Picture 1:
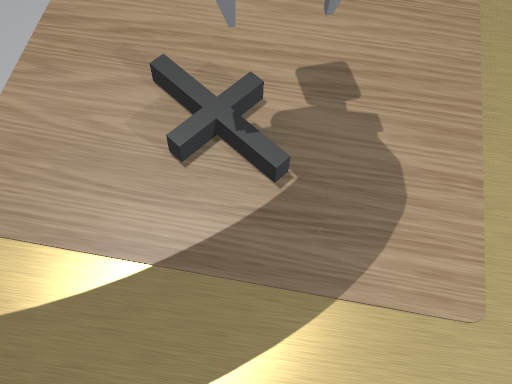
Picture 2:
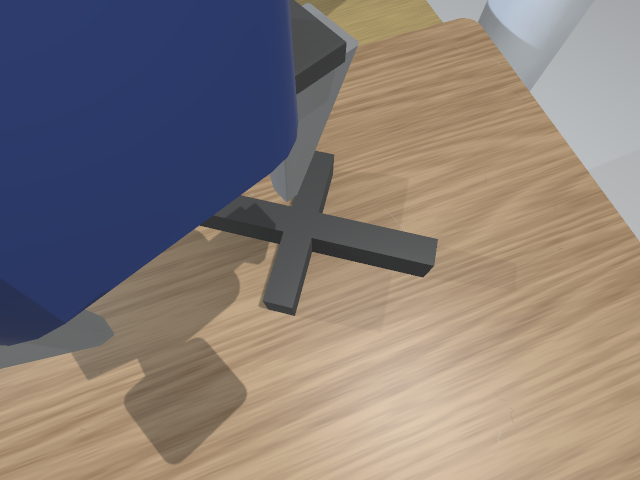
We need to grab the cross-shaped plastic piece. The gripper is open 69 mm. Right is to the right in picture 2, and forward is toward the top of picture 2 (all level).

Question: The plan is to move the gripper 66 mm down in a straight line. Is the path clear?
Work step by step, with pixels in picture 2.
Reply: Path of the gripper's tip: [200, 256] to [239, 299]
Height above the table: 98 mm to 33 mm
Nothing is in the way.
Answer: Yes
